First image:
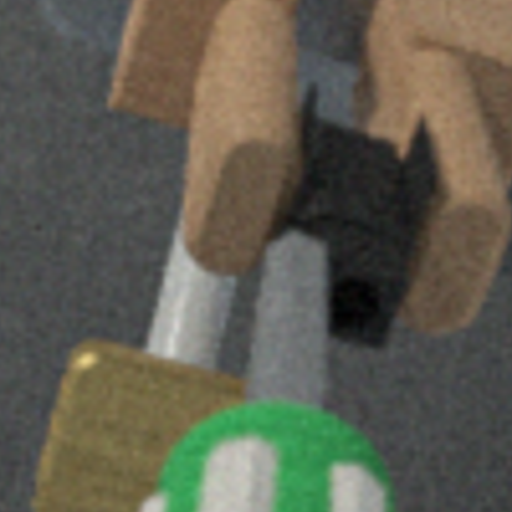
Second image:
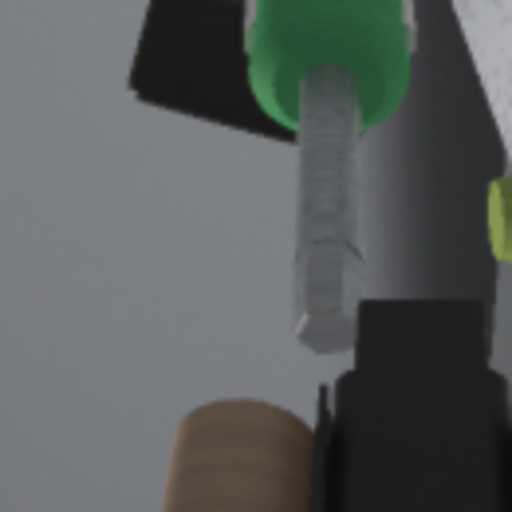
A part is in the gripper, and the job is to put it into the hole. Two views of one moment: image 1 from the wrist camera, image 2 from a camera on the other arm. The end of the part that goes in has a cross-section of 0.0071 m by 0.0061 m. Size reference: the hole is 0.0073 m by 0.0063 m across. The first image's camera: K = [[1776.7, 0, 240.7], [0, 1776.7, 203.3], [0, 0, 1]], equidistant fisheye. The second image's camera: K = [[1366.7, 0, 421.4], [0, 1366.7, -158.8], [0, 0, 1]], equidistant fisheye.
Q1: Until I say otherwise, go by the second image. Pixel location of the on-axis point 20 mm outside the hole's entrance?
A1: x=421, y=199
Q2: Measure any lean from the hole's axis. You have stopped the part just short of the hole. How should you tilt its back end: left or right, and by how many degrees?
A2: Right, 3°
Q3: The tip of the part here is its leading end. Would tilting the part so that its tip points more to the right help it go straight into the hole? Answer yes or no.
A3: no
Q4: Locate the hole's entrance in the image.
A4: x=421, y=337
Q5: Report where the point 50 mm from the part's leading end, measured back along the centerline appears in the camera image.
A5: x=329, y=50
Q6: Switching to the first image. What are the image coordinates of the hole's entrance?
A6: x=351, y=304
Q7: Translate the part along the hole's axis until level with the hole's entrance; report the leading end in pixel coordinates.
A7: x=295, y=228
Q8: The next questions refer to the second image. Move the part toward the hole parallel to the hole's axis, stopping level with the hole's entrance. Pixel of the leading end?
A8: x=324, y=390
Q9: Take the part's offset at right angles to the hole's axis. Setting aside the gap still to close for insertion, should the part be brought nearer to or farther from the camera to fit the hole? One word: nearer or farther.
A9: nearer
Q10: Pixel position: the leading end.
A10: x=328, y=334
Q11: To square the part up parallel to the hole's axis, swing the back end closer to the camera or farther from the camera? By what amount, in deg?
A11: farther, 1°
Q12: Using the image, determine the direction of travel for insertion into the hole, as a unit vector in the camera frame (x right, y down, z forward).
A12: [0.00, 0.39, -0.92]
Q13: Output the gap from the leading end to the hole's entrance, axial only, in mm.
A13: 7.6 mm
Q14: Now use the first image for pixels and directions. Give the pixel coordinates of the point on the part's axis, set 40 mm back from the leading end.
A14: x=278, y=469
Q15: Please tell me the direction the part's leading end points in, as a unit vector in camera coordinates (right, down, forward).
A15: [0.07, -0.42, 0.90]
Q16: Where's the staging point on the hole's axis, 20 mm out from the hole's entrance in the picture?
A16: x=360, y=395
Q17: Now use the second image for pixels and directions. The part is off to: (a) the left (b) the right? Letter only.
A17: a
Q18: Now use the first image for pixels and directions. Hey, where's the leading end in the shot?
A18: x=297, y=259
